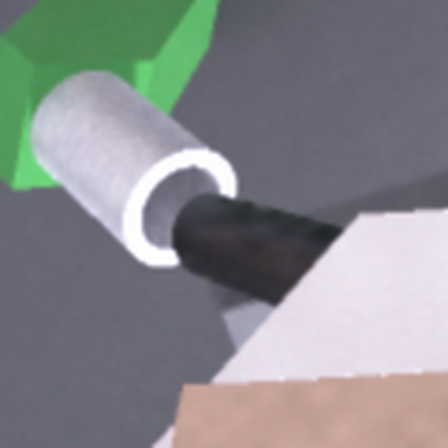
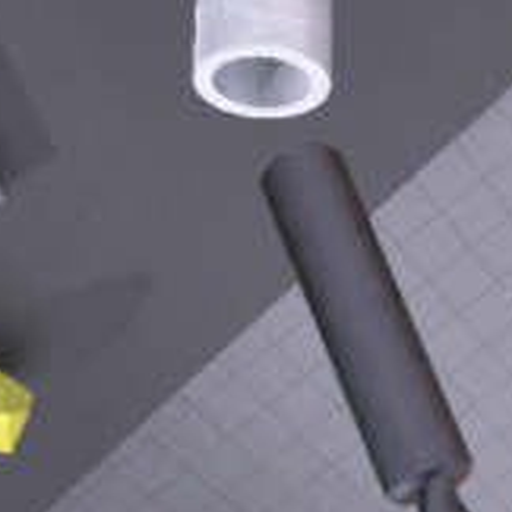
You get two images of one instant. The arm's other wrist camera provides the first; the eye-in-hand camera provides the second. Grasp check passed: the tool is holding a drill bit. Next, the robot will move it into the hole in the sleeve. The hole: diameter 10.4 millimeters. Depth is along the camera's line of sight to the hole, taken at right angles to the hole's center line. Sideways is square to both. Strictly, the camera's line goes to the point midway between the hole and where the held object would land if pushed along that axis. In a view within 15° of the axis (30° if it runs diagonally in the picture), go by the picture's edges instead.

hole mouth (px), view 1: (181,208)
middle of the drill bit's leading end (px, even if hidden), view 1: (206,233)
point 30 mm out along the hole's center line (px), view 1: (341,346)
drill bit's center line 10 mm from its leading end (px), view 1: (250,248)
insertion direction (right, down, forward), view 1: [-0.62, -0.34, 0.71]
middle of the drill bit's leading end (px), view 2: (298,164)
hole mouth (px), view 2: (262,83)
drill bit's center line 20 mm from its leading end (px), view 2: (371,340)
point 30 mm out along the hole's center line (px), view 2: (255,358)
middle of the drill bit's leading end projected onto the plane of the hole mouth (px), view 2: (300,68)
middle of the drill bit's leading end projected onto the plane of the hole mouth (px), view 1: (153,187)
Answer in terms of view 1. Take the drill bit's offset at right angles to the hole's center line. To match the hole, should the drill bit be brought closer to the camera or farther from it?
Farther
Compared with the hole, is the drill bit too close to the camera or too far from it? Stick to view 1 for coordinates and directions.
Too close
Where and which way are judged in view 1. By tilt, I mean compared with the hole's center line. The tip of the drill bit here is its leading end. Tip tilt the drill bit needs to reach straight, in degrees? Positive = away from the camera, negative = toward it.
-18.7°
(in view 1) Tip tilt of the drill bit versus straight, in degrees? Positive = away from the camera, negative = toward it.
+18.7°
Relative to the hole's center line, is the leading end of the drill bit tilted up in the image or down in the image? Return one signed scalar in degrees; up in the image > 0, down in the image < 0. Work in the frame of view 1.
-9.5
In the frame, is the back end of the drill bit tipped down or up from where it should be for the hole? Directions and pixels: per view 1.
up
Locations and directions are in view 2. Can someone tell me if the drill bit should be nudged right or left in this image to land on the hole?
It should be nudged left.
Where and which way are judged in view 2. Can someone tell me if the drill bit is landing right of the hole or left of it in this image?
It's landing right of it.
